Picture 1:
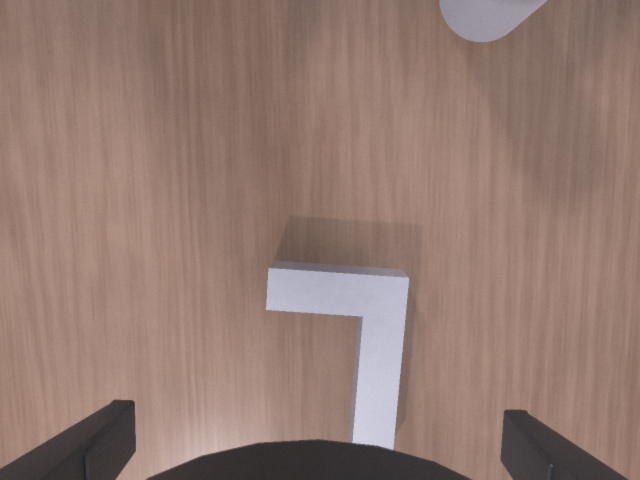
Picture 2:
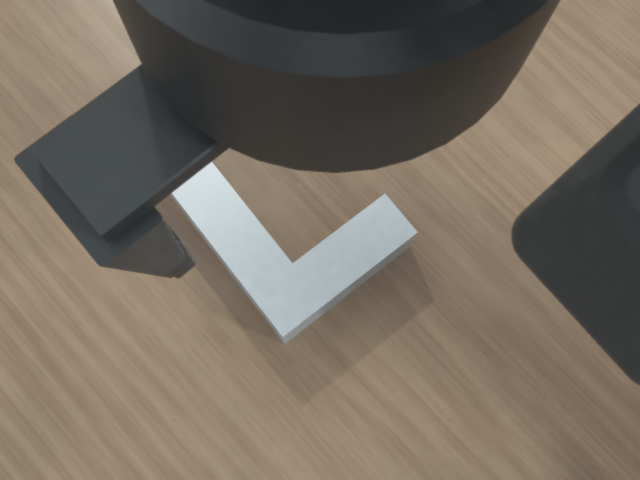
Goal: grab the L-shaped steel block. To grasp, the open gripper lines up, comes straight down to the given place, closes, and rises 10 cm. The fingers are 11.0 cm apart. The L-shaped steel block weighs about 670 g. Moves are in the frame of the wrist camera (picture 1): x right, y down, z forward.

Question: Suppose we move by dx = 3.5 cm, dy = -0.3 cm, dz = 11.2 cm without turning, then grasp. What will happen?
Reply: It's held firmly, and lifts cleanly.
